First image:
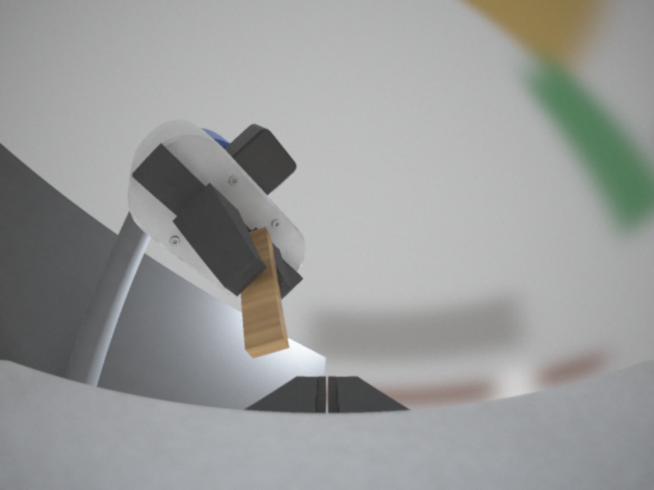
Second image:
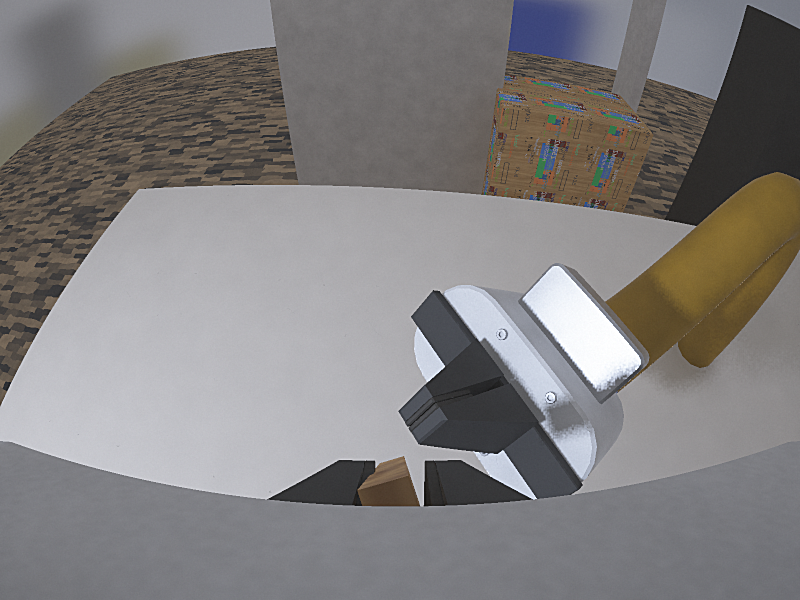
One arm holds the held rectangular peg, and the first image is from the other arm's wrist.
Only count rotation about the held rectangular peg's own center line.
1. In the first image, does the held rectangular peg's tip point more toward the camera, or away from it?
Toward

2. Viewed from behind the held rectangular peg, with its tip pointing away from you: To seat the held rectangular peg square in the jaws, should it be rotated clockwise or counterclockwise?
Clockwise
